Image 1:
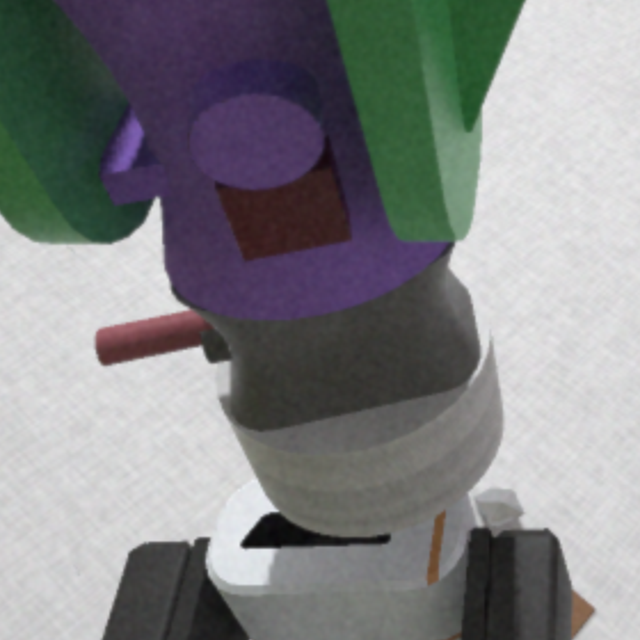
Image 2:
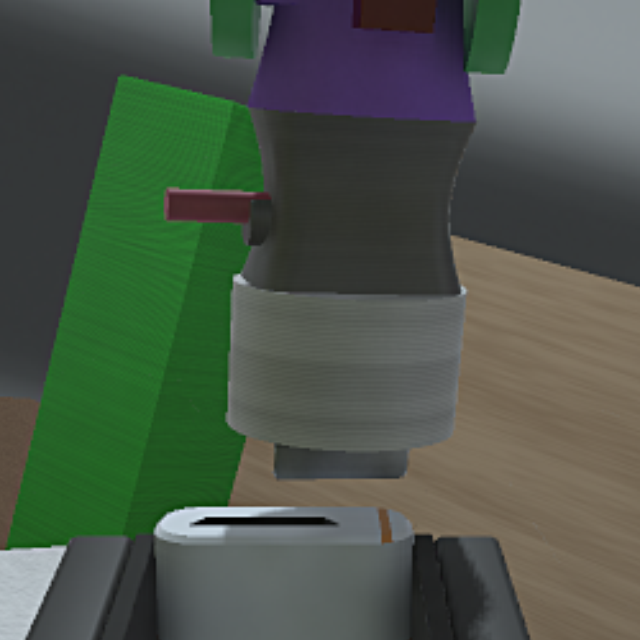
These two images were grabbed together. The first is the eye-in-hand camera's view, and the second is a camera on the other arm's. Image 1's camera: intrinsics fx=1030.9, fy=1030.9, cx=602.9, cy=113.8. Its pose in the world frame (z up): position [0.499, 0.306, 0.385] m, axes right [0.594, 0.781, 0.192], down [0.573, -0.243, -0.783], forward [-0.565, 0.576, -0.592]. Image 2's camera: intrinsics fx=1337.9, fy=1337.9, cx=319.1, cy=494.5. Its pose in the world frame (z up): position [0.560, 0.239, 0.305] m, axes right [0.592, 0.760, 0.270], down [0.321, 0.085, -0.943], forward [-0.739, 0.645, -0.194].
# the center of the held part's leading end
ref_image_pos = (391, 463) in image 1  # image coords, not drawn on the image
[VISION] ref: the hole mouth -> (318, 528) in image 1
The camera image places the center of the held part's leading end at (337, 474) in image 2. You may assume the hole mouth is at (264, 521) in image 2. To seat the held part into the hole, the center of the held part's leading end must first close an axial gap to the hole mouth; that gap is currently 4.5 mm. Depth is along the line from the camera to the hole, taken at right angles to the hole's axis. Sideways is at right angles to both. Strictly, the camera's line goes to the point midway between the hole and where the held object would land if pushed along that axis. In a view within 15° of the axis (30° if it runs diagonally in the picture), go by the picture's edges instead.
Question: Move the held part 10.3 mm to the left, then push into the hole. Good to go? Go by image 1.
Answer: Not yet. Swing the held part's rear end 5° away from the viewer, pivoting on its tip. Twist it 14° clockwise, as seen from its rear end. Then make that move, and guide it straight in.
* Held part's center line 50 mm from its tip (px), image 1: (298, 169)
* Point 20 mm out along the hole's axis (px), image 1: (270, 430)
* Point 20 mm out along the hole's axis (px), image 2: (263, 355)
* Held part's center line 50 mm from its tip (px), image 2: (366, 48)
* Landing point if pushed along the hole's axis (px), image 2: (337, 510)
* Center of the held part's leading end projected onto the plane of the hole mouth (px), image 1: (399, 483)
